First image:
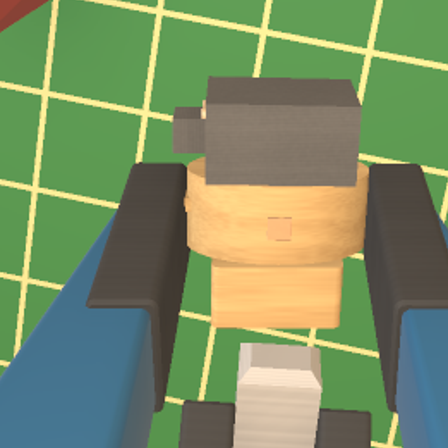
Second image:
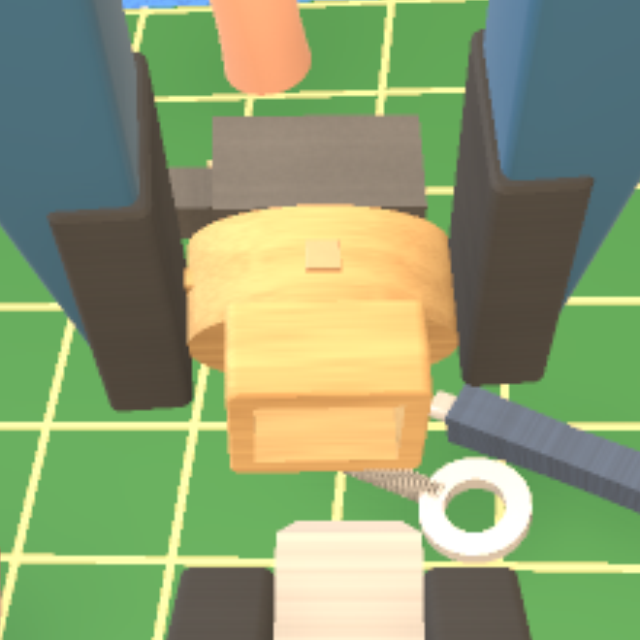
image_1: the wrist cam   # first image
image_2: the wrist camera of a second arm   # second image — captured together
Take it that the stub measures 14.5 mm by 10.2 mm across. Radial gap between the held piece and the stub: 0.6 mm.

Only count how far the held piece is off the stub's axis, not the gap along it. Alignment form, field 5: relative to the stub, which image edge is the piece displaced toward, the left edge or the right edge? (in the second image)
Left edge

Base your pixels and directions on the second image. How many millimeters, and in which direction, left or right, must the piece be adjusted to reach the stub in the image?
2.2 mm, right

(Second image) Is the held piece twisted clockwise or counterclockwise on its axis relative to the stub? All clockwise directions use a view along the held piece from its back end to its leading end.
Counterclockwise

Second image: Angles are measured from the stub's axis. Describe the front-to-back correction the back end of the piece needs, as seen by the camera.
Leaning toward the camera

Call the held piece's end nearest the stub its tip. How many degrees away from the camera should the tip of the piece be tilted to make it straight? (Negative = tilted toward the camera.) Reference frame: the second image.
6.0°

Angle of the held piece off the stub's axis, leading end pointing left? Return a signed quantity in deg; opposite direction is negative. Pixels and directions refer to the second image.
-2.7

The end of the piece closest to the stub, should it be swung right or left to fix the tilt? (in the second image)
It should be swung left.
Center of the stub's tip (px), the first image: (281, 356)
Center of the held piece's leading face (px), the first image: (273, 301)
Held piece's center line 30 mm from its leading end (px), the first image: (280, 137)
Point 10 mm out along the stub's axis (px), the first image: (286, 310)
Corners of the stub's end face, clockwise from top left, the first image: (251, 342), (310, 346), (311, 370), (250, 366)
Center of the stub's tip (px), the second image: (349, 531)
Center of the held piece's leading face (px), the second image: (327, 435)
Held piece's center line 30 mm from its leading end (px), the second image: (317, 209)
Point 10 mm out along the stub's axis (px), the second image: (349, 441)
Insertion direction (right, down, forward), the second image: [0.00, 0.93, -0.38]
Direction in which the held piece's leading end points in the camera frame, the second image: [0.05, 0.88, -0.47]
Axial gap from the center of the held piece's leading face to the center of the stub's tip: 11.1 mm
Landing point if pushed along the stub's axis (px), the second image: (327, 533)
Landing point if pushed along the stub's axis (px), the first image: (268, 352)

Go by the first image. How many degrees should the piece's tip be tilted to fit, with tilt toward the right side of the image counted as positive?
-3.1°

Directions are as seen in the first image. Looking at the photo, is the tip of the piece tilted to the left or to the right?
To the right.

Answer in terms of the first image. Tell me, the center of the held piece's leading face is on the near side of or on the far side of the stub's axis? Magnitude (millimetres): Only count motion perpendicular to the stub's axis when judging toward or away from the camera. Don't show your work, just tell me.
Far side, 0.6 mm

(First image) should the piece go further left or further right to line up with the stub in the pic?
further right

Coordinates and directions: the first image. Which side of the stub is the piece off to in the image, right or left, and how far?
Left, 2.3 mm
